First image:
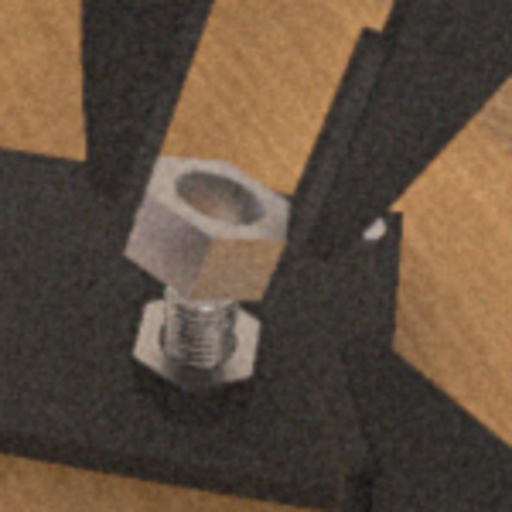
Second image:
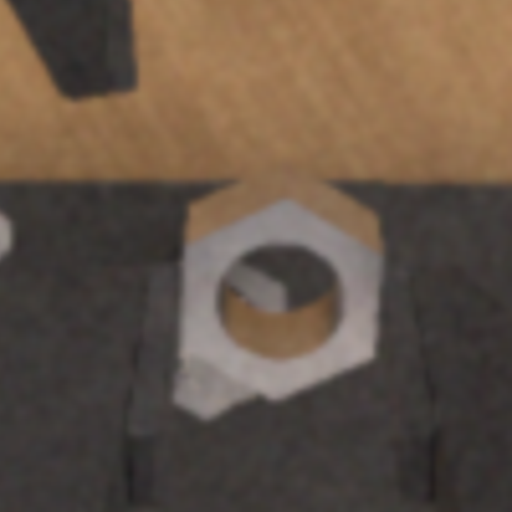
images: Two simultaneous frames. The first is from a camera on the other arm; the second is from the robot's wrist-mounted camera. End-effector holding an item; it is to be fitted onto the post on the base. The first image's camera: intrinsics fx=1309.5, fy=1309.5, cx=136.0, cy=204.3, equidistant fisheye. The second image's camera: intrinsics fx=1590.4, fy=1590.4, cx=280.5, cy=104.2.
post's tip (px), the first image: [204, 280]
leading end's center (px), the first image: [195, 259]
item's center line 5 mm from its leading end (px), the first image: [209, 223]
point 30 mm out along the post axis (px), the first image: [223, 108]
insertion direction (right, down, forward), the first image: [-0.04, 0.69, 0.72]
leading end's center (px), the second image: [280, 257]
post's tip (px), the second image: [232, 354]
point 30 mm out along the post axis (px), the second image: [308, 427]
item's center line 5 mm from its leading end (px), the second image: [280, 282]
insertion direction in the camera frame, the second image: [-0.23, -0.04, 0.97]
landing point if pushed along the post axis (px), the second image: [239, 233]
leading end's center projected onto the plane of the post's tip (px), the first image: [186, 351]
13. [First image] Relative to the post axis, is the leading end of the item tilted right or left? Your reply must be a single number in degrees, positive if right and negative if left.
-13
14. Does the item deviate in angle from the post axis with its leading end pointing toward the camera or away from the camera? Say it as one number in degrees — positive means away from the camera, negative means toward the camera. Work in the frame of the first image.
-18
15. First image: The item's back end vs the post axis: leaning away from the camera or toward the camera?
away
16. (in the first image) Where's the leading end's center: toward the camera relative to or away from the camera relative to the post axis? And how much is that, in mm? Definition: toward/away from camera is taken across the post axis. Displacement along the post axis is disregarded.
toward, 11.8 mm
